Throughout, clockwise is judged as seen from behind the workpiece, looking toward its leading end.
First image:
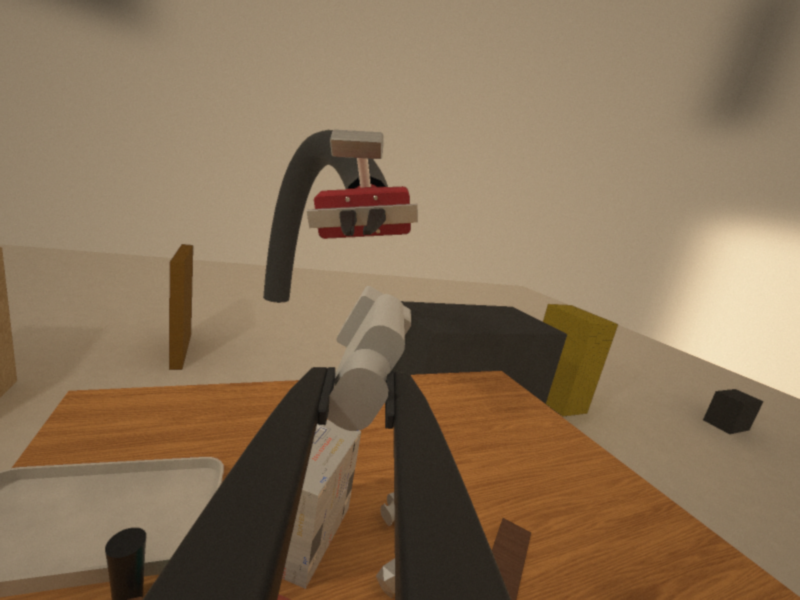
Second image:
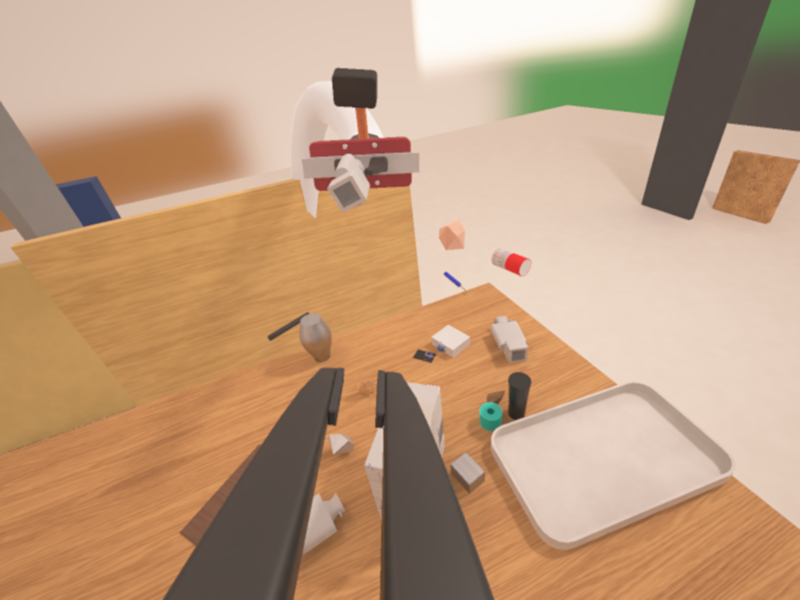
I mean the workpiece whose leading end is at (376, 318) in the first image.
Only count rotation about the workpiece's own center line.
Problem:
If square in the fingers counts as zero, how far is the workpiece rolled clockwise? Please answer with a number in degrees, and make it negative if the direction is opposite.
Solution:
25.7
